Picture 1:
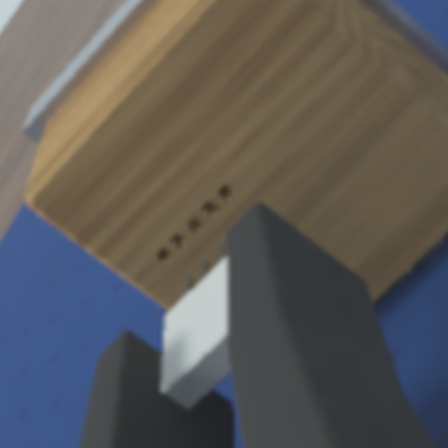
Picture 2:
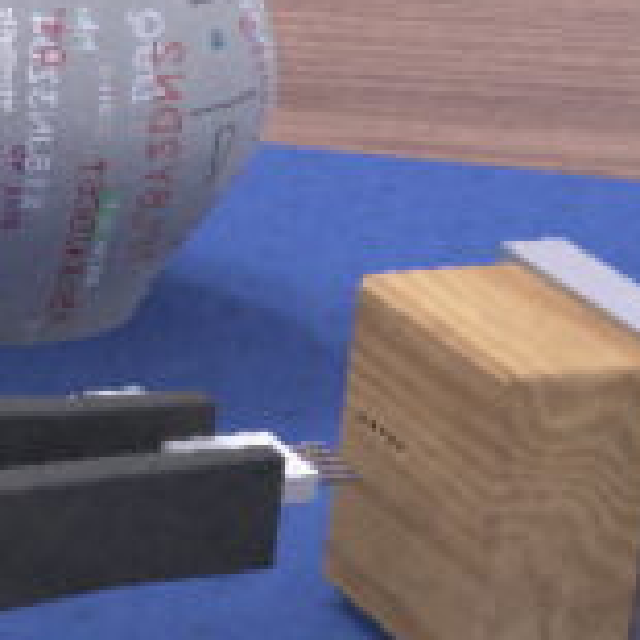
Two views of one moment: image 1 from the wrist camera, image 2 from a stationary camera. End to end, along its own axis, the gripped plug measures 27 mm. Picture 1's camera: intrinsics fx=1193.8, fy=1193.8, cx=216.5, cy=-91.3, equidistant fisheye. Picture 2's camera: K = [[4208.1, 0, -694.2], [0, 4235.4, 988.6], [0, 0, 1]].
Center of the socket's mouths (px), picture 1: (194, 224)
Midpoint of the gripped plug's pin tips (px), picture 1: (222, 248)
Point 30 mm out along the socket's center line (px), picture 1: (190, 338)
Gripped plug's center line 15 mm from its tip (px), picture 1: (223, 305)
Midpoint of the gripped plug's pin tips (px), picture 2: (343, 461)
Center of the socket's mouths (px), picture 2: (381, 434)
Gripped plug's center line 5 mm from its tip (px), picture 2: (314, 464)
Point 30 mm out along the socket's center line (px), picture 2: (205, 449)
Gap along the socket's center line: 7 mm
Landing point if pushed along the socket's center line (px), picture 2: (387, 457)
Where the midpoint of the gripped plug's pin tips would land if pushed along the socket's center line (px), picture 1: (222, 223)

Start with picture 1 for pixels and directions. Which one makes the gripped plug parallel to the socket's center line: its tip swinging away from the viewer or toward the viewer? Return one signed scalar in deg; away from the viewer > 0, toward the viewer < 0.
0

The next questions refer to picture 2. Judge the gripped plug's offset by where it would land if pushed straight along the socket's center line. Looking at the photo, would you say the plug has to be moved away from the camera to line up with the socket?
Yes

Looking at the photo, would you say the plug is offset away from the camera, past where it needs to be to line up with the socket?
No

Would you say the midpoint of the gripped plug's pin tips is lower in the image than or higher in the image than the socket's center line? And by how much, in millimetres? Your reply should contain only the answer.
4 mm lower

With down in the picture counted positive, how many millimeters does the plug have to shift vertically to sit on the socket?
-4 mm
